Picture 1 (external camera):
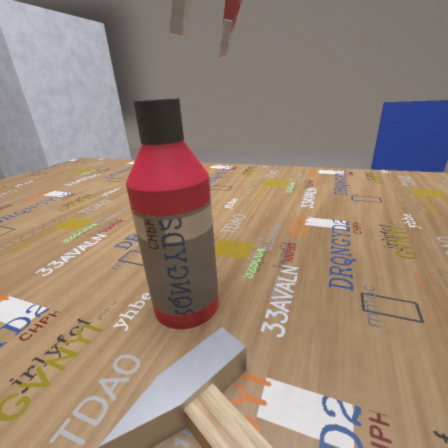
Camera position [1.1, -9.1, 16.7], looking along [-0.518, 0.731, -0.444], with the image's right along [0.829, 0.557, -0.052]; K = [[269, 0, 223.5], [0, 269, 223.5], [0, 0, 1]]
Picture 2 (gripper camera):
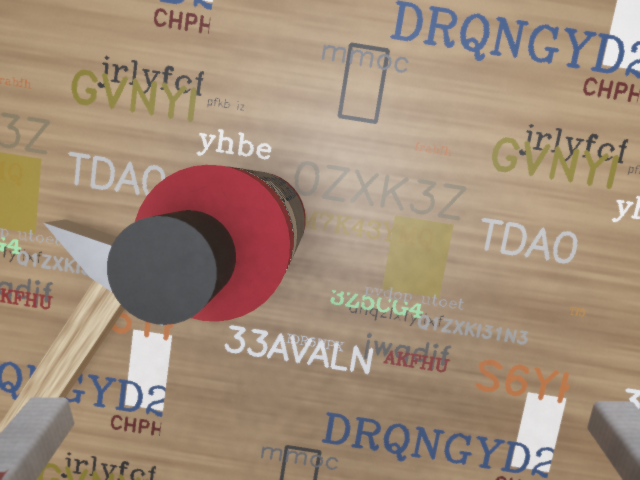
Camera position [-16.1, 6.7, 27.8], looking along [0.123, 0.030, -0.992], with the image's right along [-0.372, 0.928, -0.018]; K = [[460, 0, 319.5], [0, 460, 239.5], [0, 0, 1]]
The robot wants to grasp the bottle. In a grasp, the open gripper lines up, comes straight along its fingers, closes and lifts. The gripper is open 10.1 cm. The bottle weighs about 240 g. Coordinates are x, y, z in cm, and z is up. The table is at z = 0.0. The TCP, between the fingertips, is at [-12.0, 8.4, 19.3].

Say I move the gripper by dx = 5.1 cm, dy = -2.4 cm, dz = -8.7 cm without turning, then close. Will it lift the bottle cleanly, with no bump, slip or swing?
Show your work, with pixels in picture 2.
Open fingertips: [96, 393] and [351, 395]
Their height above the table: 10.6 cm
Way in: clear.
Between the pads: nothing. They close 3.2 cm to the side of it.
Answer: No
